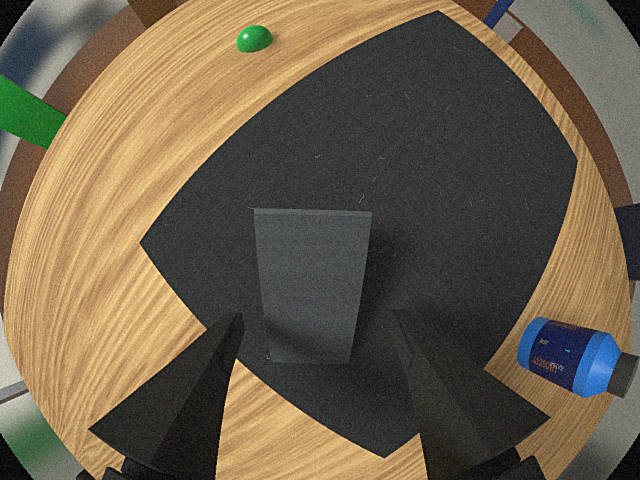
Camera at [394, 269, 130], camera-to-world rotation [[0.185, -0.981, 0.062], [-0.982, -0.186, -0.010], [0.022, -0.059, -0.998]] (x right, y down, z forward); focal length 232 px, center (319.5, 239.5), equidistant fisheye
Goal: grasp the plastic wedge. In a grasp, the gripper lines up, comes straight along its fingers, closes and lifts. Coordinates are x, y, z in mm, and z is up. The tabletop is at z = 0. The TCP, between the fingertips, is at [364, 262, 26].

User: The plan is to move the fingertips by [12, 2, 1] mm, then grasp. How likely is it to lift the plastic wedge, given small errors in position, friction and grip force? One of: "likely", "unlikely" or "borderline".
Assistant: borderline

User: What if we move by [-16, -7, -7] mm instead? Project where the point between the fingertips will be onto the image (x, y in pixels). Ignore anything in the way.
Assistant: [324, 348]

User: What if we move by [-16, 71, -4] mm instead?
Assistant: [181, 315]

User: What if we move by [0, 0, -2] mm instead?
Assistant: [316, 320]

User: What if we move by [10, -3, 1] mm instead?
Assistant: [326, 301]

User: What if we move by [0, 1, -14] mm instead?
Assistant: [314, 313]

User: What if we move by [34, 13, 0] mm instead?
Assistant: [301, 243]

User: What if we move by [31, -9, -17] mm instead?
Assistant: [344, 258]
